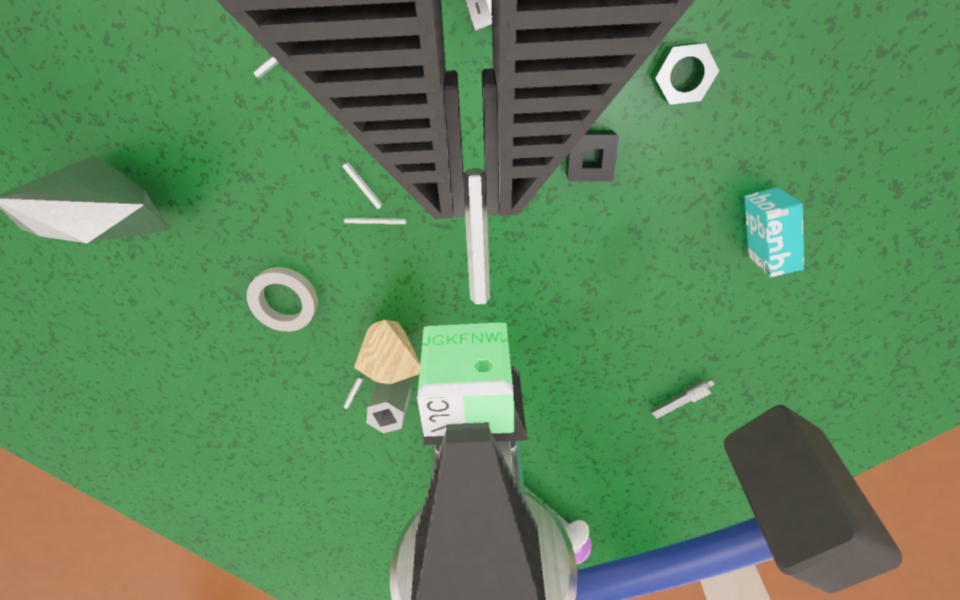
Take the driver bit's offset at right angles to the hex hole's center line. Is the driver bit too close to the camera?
No.

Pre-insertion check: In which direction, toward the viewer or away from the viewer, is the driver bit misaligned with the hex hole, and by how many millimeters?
Away from the viewer, 4 mm

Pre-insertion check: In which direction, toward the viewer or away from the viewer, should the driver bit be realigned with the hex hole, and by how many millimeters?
Toward the viewer, 4 mm
